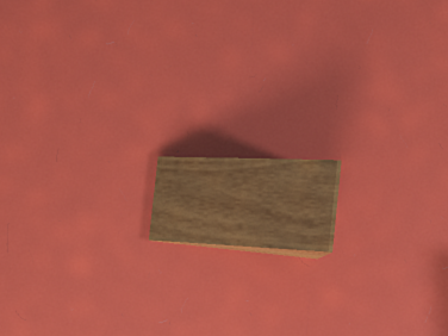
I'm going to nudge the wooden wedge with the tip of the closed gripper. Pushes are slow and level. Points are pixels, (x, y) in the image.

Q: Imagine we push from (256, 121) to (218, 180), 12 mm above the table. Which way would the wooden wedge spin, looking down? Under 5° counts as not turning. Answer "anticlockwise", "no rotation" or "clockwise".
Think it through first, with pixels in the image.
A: In the image, it goes mostly down.
The center of mass is at (264, 207).
The push's line passes left of the center of mass.
Pushing down, left of the center of mass, turns it counterclockwise.
Answer: anticlockwise
